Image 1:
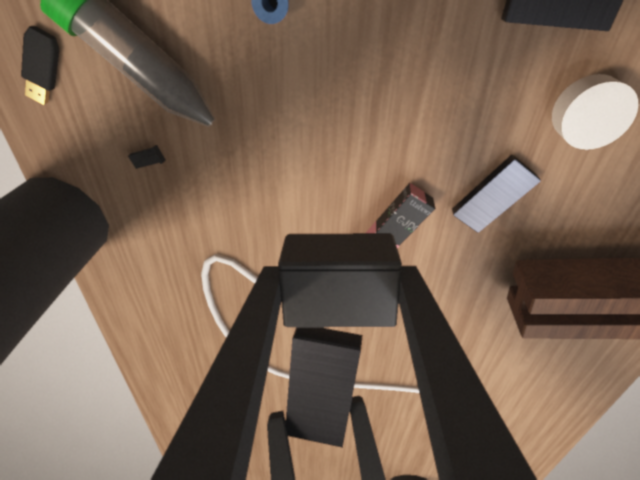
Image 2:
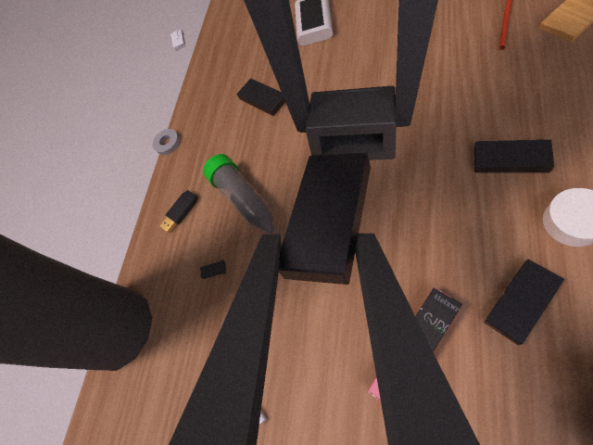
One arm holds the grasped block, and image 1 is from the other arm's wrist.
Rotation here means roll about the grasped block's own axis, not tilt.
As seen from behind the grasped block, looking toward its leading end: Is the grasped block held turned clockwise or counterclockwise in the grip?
Counterclockwise
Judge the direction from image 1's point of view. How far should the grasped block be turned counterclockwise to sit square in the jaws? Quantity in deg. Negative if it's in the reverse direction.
16
